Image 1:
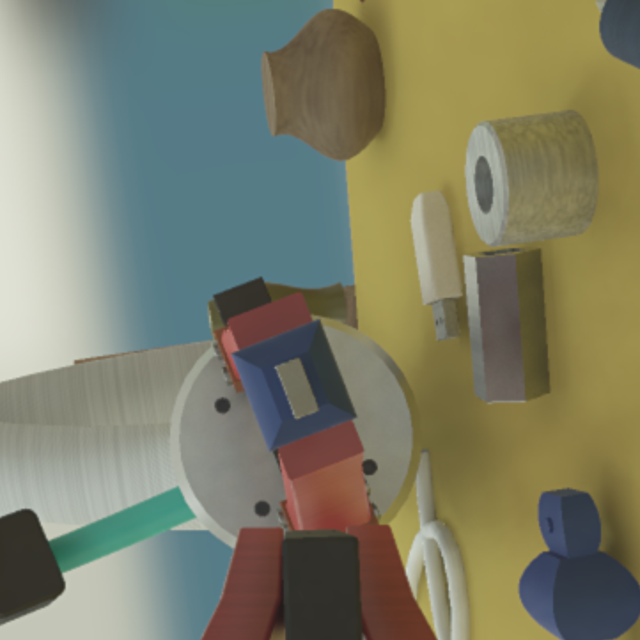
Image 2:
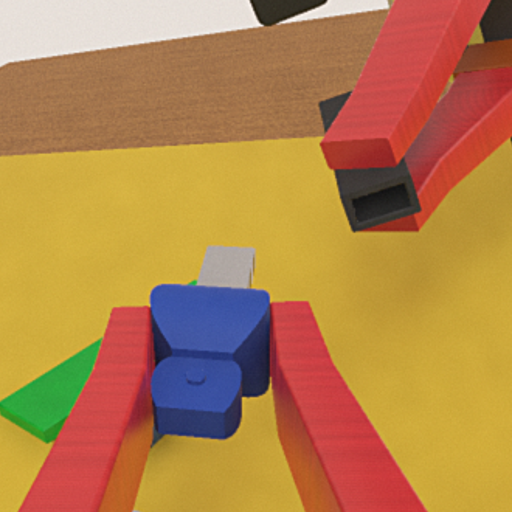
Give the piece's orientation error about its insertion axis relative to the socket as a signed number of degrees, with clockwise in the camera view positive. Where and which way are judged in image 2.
19°
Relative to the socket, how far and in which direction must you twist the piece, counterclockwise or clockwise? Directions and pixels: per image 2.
Twist it 19° counterclockwise.
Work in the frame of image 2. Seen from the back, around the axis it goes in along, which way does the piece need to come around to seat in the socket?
Counterclockwise
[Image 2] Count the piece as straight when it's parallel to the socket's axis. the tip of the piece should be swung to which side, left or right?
left
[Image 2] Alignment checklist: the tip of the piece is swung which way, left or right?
right
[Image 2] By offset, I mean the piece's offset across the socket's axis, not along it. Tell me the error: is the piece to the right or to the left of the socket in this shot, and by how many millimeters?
To the left, 33.5 millimeters
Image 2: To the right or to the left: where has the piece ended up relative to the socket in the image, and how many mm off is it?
To the left, 33.5 mm
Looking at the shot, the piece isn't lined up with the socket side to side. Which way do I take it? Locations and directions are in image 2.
Right
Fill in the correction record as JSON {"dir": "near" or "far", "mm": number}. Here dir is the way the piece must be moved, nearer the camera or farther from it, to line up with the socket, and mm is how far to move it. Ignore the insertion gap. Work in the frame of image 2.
{"dir": "near", "mm": 4.8}
